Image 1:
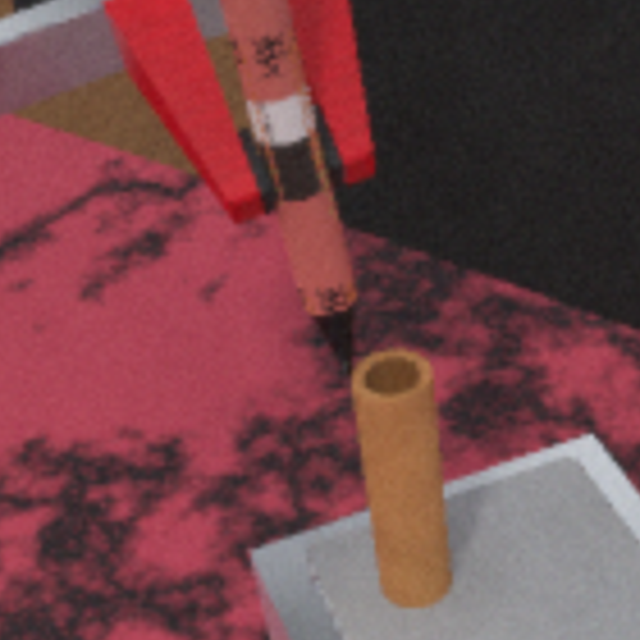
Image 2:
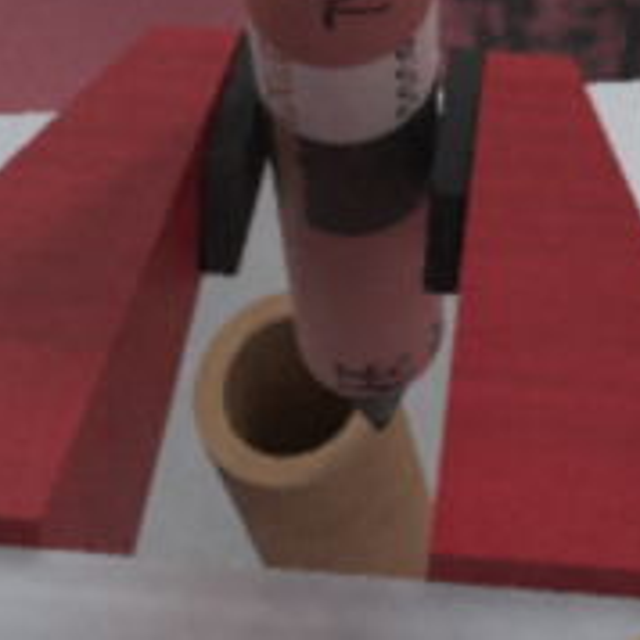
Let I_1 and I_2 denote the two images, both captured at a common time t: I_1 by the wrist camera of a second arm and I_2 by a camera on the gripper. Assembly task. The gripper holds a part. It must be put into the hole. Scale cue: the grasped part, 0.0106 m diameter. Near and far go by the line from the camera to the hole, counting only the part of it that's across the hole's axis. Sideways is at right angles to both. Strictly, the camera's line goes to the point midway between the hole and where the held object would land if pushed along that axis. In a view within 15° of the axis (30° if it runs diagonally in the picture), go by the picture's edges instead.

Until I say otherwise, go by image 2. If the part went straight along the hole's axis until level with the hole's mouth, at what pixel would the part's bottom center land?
(380, 425)
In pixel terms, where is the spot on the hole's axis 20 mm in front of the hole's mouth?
(247, 270)
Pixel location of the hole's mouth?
(291, 384)
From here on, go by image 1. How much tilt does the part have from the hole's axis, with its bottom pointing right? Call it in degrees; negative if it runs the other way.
6
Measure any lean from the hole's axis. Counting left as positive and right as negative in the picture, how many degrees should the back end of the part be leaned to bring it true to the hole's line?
-6°
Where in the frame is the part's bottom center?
(350, 375)
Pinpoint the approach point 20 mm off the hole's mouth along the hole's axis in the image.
(382, 291)
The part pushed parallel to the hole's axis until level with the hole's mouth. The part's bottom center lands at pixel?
(350, 376)
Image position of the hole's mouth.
(391, 375)
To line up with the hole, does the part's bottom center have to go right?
Yes
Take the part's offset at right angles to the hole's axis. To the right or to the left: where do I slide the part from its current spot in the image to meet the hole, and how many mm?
To the right, 8.0 mm
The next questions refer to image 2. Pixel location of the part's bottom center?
(380, 424)
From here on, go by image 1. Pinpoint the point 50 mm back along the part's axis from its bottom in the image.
(293, 158)
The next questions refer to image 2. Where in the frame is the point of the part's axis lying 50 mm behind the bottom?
(351, 112)
